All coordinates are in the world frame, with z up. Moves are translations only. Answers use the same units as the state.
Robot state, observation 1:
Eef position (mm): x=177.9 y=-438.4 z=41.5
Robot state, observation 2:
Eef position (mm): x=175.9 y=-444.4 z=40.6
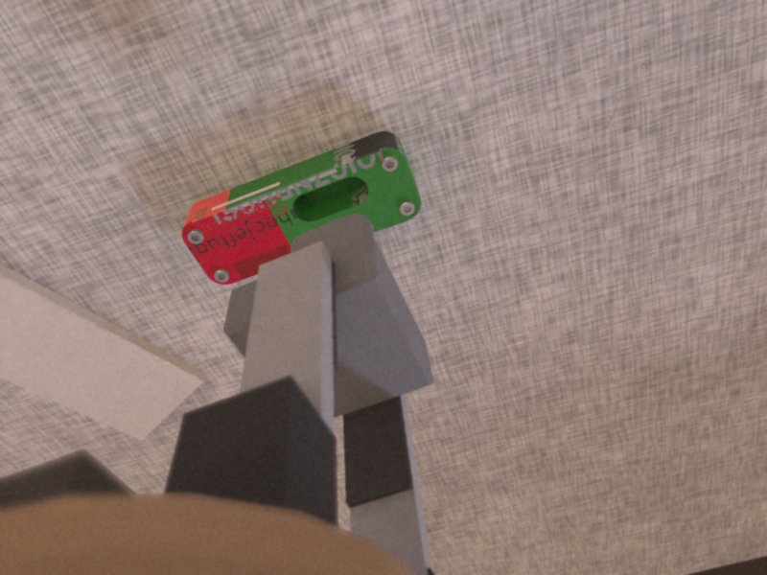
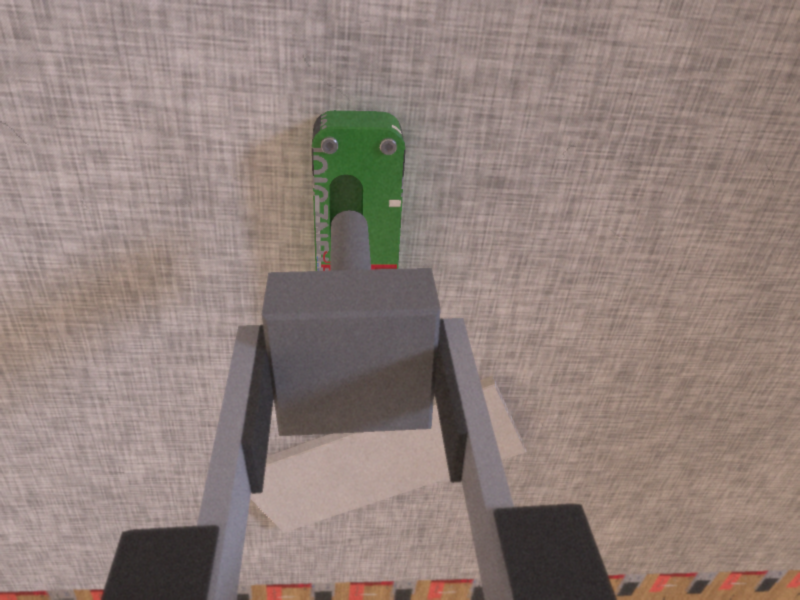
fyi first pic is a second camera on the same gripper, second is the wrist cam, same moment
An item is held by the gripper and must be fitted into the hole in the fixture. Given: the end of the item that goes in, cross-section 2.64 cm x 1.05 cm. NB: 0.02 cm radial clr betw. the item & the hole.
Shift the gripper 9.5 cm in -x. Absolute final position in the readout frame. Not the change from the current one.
x=80.9 y=-444.4 z=40.6

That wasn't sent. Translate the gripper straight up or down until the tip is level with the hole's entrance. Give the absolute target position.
x=175.9 y=-444.4 z=18.1
